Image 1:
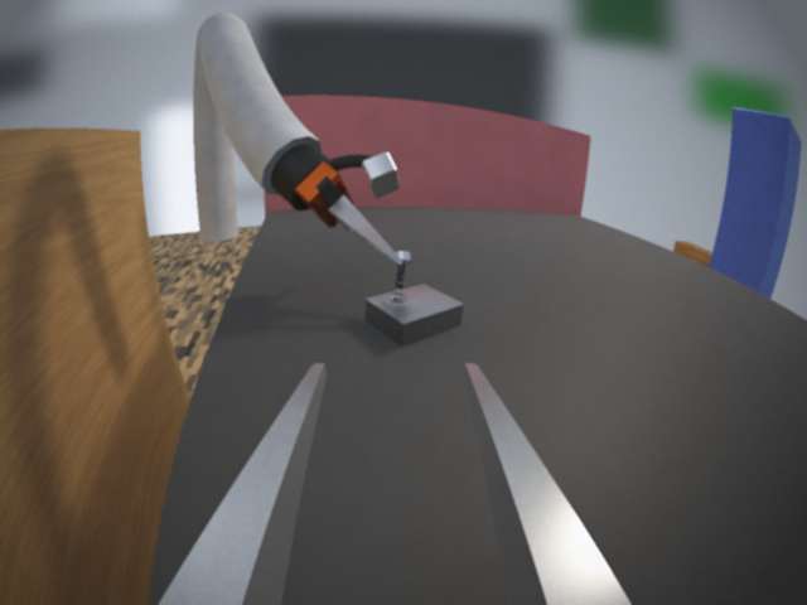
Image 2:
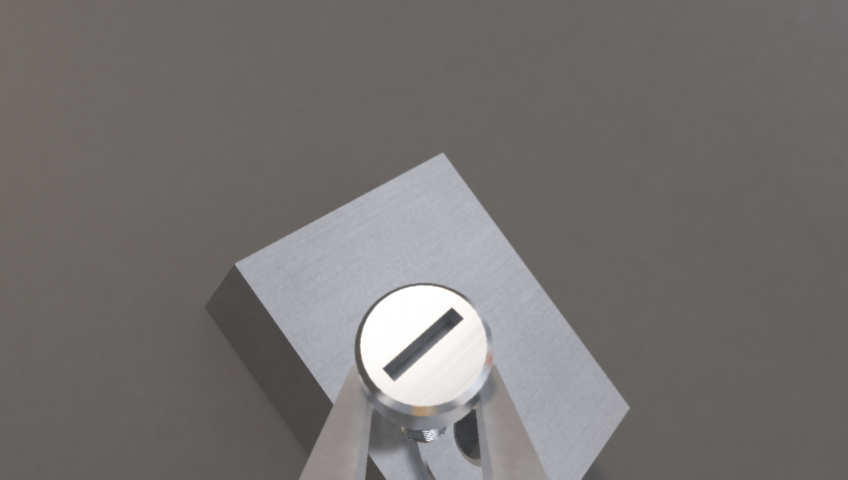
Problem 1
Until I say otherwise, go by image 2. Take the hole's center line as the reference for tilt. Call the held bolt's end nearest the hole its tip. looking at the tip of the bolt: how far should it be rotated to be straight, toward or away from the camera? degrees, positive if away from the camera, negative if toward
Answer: -28°
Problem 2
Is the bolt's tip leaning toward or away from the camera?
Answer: It's leaning away from the camera.
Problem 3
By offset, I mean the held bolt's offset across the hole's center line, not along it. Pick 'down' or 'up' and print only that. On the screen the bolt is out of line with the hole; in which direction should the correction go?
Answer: down
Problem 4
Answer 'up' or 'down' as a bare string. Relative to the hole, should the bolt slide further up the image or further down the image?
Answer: down
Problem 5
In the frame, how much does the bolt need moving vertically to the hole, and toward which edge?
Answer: 4.8 mm, toward the bottom edge
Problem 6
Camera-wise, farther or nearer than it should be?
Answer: Nearer
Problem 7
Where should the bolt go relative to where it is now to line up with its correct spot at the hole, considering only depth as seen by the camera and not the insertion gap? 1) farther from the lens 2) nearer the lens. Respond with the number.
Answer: 1
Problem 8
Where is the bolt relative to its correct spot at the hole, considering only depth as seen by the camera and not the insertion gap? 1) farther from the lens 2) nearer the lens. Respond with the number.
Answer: 2
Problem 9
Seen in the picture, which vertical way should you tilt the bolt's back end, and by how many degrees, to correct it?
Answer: Down, 11°
